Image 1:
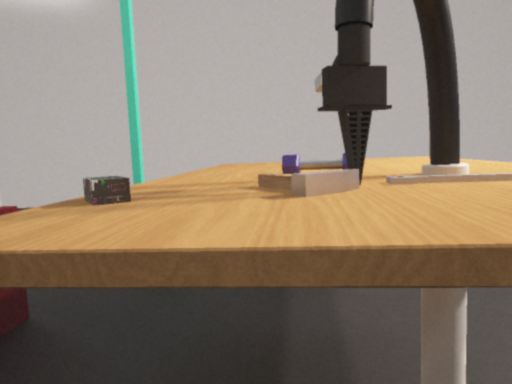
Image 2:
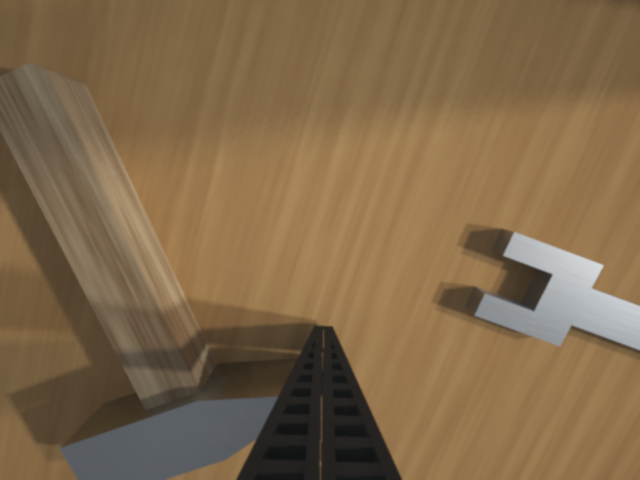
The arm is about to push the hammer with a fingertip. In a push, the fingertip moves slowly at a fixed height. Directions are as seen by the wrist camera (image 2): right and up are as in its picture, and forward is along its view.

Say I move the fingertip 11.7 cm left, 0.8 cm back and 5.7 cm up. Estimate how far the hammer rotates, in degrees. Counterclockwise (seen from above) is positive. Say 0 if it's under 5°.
22

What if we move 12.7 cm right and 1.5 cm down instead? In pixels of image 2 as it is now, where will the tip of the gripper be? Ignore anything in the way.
[578, 372]
